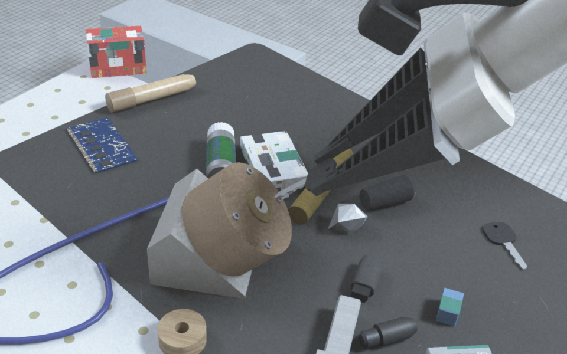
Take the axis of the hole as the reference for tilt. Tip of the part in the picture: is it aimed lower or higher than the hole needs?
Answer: higher
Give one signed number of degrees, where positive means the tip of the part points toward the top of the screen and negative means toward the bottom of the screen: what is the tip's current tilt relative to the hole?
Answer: 4
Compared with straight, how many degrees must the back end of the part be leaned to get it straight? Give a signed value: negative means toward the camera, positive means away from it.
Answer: +3°
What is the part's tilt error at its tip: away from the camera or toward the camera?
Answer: The tip is off by 3° away from the camera.
